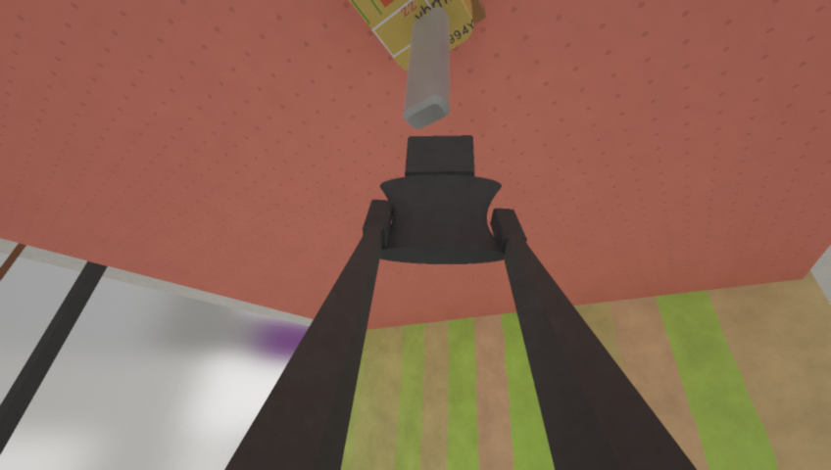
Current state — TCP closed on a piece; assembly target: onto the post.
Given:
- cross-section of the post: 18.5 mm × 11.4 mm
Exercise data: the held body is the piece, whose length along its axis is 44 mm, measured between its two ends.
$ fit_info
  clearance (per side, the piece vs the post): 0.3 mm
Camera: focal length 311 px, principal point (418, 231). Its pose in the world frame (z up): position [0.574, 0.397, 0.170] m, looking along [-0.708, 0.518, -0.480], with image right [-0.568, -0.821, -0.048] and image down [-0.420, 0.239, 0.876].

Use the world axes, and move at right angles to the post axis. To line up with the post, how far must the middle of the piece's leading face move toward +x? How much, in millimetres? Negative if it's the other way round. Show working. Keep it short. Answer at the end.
Move to the right ≈ -6.0 mm, along [-0.56, -0.83, 0.00]
Move further from the camera ≈ -5.1 mm, along [-0.83, 0.56, 0.00]
x: -6.0 × -0.56 + -5.1 × -0.83 = 7.6 mm
So: 7.6
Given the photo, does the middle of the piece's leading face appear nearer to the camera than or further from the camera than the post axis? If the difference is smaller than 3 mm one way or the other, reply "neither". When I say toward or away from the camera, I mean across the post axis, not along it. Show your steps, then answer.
Leading end at (440, 151), post at (426, 116)
Gap along the axis ≈ 13.1 mm
Pushed straight on, it lands at (440, 127)
Its miss has a component of 10.0 px further from the camera
Scale that way ≈ 1.98 px/mm
Offset = 10.0 / 1.98 = 5.1 mm
So: further
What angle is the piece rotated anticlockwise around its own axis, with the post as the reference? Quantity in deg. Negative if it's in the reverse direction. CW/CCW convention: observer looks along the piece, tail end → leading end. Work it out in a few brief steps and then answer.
Across its leading end, its midline runs from (409, 151) to (471, 151)
Matched to the post, that would run from (415, 162) to (468, 139)
So it's rolled about 31° clockwise
So: -31
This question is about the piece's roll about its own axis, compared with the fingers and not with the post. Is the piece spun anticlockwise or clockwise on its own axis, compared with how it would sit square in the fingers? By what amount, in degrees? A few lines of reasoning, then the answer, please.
Across its leading end, its midline runs from (409, 151) to (471, 151)
Square in the fingers, that would run from (409, 149) to (471, 153)
So it's rolled about 6° anticlockwise
So: anticlockwise, 6°
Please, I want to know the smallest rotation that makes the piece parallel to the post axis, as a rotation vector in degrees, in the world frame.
[0, 0, 0]
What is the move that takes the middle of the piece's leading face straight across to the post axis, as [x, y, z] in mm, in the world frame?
[7.5, 2.2, 0.0]
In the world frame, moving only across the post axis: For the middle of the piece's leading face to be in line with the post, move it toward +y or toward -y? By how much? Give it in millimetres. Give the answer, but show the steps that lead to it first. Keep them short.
Move to the right ≈ -6.0 mm, along [-0.56, -0.83, 0.00]
Move further from the camera ≈ -5.1 mm, along [-0.83, 0.56, 0.00]
y: -6.0 × -0.83 + -5.1 × 0.56 = 2.1 mm
So: +y, 2.1 mm
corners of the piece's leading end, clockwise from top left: (407, 135), (473, 134), (469, 165), (411, 166)
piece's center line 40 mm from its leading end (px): (438, 244)
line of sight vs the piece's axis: 47°
